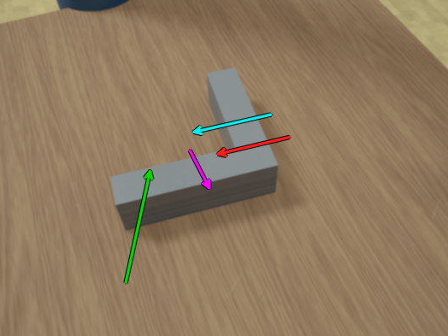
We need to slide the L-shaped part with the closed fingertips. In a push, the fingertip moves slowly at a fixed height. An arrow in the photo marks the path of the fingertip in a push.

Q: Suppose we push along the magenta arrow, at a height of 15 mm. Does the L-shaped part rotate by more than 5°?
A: Yes

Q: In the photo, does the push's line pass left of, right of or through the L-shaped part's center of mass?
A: Left of it

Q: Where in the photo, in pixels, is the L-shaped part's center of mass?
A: [214, 155]

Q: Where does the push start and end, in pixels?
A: From [190, 150] to [209, 187]
